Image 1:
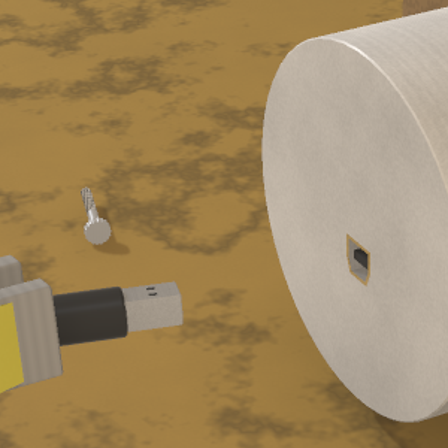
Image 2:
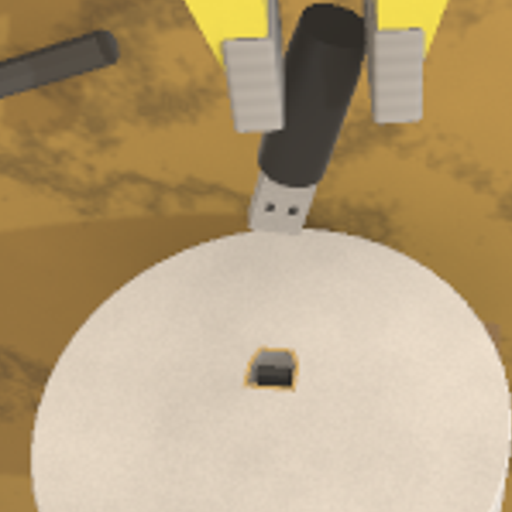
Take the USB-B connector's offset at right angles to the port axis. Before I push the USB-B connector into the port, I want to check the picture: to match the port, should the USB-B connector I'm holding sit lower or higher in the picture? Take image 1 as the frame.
lower

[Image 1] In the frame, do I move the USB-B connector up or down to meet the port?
down

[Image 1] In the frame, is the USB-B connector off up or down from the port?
up

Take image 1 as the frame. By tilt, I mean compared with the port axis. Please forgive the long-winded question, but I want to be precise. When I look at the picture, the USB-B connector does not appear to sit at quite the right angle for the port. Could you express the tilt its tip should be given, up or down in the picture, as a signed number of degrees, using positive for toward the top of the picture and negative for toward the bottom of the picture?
+8°

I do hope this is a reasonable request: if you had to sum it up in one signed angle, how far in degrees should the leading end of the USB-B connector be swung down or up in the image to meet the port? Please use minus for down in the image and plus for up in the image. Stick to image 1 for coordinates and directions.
+8°

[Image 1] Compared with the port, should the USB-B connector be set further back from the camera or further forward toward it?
Further forward

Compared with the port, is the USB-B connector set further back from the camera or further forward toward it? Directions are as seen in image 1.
Further back

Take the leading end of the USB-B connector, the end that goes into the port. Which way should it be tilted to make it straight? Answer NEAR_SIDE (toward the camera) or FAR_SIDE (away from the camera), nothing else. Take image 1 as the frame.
FAR_SIDE

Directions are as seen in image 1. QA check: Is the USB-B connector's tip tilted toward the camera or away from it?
The tip is tilted 15° toward the camera.
